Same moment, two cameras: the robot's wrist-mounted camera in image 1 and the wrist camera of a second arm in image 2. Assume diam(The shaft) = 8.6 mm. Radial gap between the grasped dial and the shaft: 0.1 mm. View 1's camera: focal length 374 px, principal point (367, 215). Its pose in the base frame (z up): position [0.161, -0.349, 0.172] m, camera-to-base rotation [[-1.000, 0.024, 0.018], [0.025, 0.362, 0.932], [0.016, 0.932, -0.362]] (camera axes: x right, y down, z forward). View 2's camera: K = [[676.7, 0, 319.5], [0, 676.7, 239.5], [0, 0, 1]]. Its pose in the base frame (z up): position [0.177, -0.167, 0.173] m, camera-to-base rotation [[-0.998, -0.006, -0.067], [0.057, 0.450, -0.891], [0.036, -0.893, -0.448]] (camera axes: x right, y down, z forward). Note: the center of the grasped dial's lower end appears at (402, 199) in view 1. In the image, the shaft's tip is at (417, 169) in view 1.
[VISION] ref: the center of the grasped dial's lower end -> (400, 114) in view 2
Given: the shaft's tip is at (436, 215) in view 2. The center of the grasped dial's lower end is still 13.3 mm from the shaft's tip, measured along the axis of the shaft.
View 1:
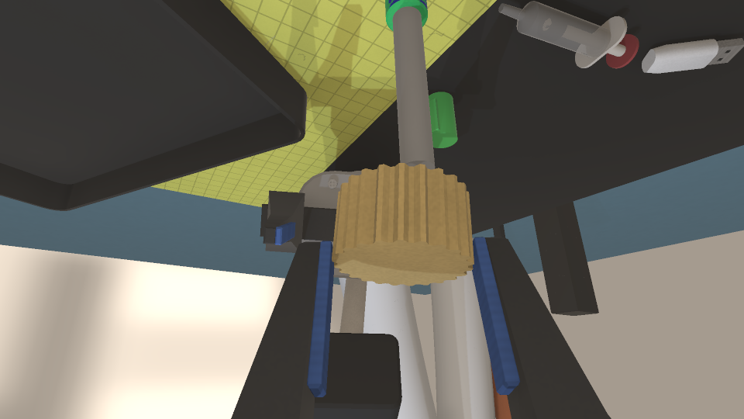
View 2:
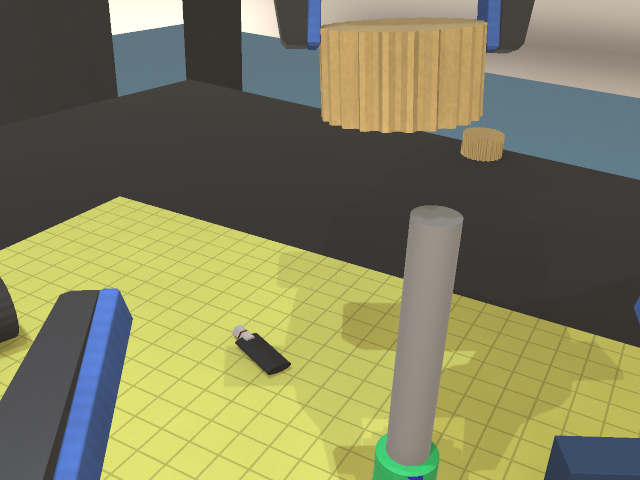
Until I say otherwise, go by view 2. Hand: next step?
Tilt the grasped dial's rear end 4.8° right and 3.8° closer to the camera, pivoting on its leading end. Shift the grasped dial 7.7 mm right and 10.4 mm closer to the camera. Then slide it straight on.

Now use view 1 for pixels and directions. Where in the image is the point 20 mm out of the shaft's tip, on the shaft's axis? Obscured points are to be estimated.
(423, 245)

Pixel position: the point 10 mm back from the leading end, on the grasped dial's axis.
(401, 243)

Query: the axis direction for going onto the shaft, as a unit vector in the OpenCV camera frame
[-0.02, -0.93, 0.36]

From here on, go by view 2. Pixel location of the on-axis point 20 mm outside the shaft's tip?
(451, 94)

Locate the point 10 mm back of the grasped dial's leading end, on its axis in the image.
(401, 54)

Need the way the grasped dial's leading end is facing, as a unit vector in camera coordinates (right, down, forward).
[0.04, 0.93, 0.38]

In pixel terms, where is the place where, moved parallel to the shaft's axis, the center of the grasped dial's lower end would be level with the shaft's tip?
(394, 187)

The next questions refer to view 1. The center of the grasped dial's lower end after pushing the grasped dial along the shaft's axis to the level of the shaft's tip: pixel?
(399, 144)

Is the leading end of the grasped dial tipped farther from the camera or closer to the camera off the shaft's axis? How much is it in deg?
Farther, 5.2°
